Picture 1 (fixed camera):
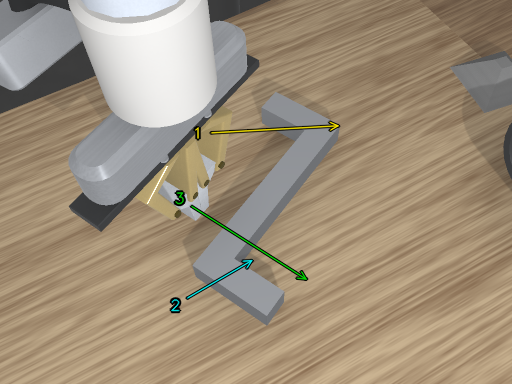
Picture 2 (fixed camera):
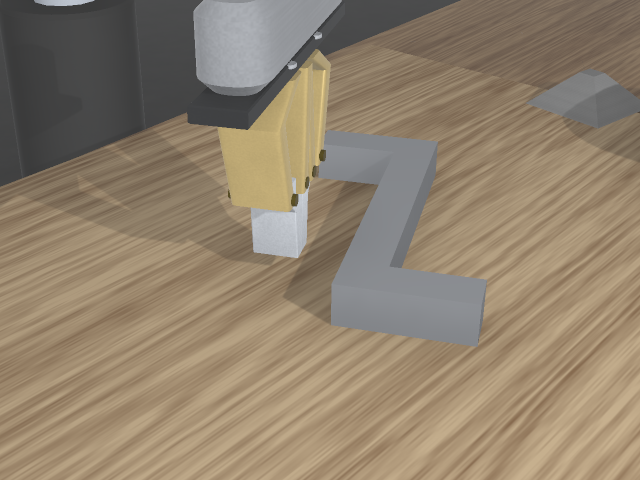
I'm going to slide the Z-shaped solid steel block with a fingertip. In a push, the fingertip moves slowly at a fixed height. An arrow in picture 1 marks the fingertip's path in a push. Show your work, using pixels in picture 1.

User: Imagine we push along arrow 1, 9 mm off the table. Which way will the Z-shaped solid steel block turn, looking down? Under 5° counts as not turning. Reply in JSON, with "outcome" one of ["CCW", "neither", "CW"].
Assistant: Center of mass: [271, 197]
Path: [211, 132] to [337, 125]
Looking along the push, its line passes 53 mm left of the center of mass.
Pushing on the left turns it clockwise.
Answer: {"outcome": "CW"}
